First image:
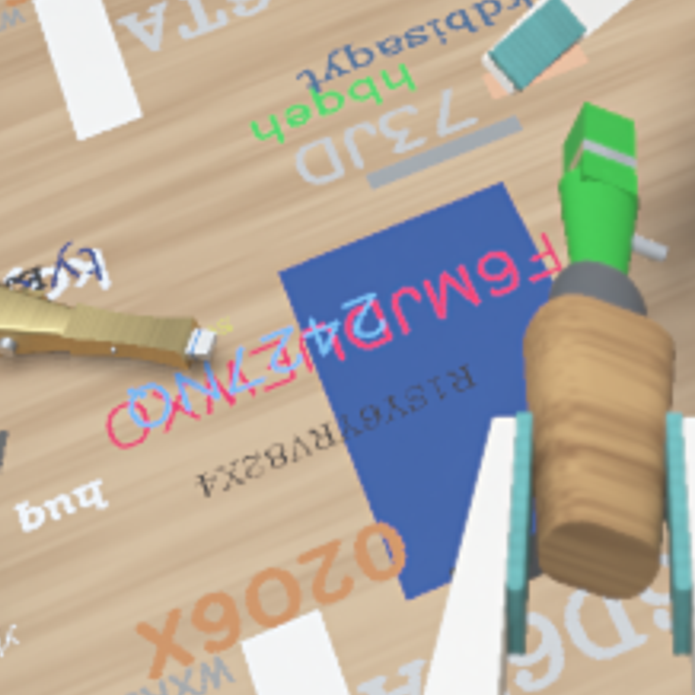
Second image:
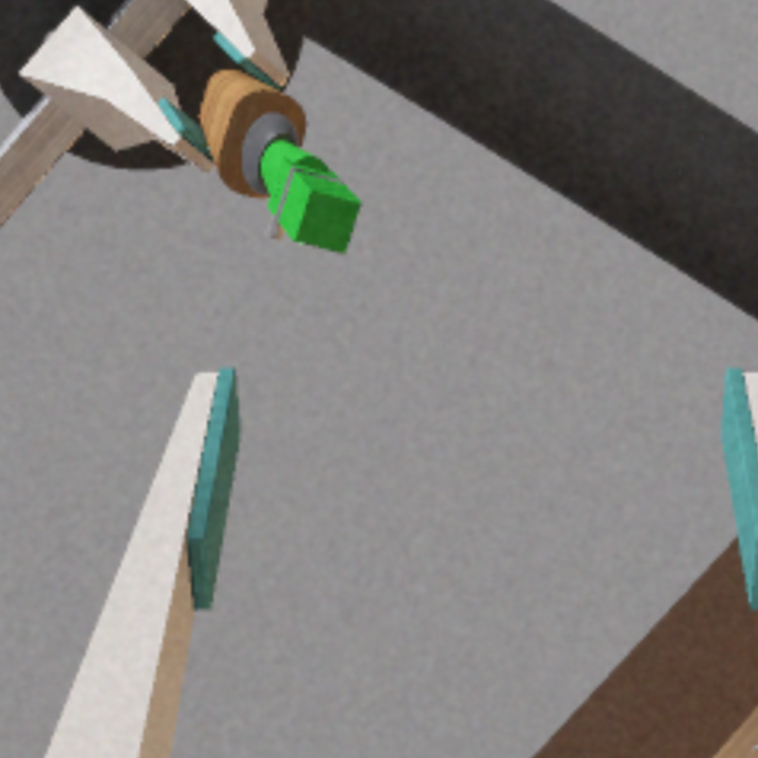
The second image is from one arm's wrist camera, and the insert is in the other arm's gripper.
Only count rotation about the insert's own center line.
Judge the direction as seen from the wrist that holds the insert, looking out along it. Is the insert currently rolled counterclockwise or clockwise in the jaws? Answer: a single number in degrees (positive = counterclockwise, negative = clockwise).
-23.8
